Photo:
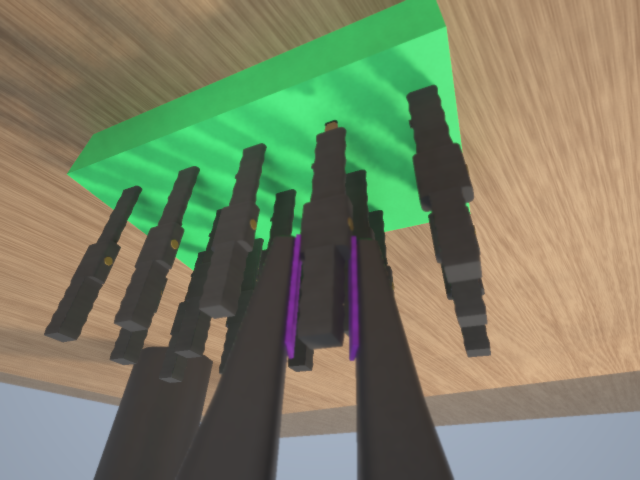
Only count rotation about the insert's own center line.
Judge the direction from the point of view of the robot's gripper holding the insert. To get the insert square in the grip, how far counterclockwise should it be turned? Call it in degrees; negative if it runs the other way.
-23
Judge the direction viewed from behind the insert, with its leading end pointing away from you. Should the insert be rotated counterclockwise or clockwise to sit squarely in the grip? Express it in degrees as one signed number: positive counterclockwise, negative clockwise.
-23
